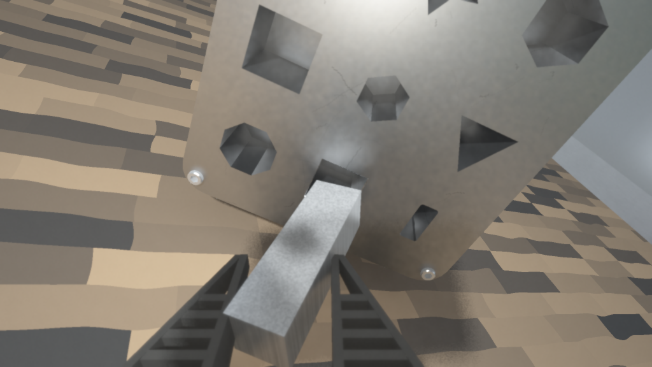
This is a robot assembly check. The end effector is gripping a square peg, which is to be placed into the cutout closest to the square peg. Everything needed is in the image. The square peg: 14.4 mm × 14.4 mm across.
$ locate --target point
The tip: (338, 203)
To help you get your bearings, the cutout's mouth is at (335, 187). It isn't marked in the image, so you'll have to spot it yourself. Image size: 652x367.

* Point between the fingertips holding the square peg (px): (289, 260)
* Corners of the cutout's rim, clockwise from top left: (322, 159), (367, 179), (347, 213), (305, 195)
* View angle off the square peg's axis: 44.6 degrees
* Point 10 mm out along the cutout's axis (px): (331, 205)
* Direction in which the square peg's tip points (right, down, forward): [0.38, -0.57, 0.73]
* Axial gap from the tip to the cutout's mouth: 5.7 mm
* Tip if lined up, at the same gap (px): (333, 197)
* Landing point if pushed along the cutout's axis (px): (340, 193)
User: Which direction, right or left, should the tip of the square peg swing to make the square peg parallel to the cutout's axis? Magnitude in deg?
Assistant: Left, 13.6 degrees
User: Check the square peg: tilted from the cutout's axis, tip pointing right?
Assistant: Yes
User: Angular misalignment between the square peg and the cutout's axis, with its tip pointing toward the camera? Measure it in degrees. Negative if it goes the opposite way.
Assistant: 6.7
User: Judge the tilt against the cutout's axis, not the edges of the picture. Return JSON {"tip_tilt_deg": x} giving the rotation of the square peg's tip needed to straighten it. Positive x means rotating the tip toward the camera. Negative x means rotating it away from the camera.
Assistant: {"tip_tilt_deg": -6.7}
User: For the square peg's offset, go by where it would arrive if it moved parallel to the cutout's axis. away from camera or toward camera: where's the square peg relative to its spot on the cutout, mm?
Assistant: away from camera, 1.7 mm
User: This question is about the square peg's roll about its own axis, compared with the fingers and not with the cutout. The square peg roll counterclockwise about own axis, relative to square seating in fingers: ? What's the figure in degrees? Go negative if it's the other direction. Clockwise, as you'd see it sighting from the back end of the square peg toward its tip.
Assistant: 1.2
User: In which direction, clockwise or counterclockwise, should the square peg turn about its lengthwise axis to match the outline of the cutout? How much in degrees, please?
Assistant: Clockwise, 22.6 degrees
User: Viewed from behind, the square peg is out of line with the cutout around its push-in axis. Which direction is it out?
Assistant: Counterclockwise
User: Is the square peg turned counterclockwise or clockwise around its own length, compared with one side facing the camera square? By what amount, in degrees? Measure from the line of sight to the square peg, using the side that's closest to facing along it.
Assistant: Counterclockwise, 22.4 degrees
